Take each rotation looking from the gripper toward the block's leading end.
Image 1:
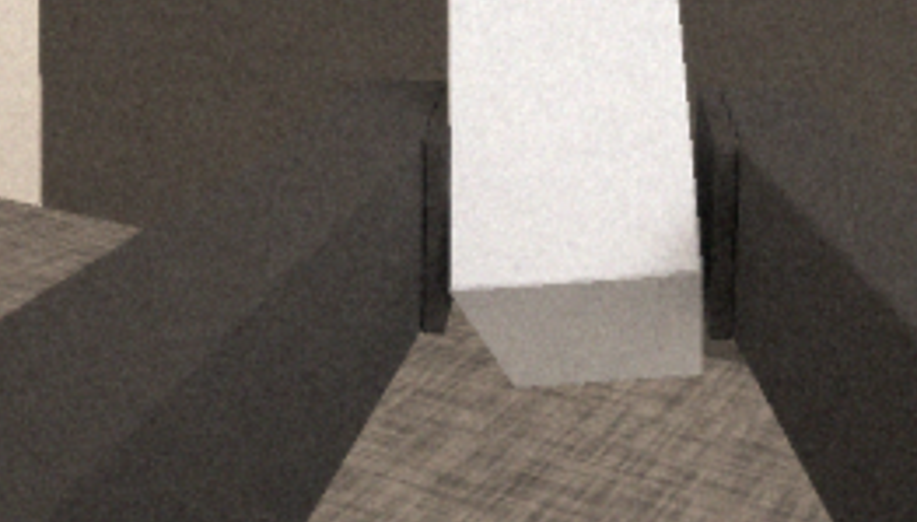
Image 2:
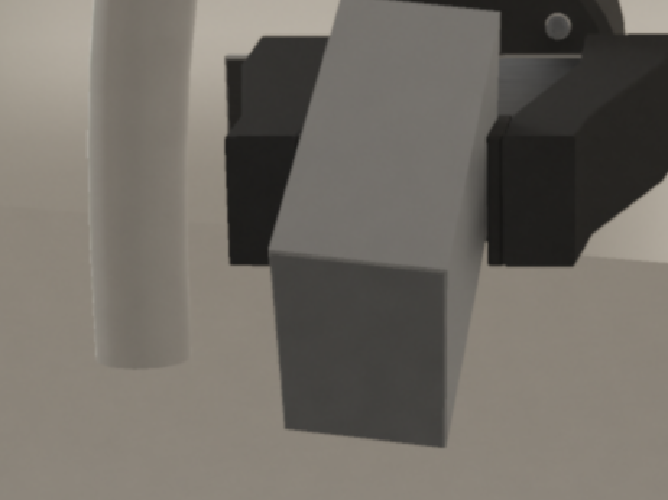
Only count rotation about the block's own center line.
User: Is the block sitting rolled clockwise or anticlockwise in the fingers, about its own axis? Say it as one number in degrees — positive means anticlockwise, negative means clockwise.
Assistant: 4
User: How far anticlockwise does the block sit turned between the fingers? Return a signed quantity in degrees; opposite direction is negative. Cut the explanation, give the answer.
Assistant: 4
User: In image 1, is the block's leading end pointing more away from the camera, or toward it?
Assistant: Away
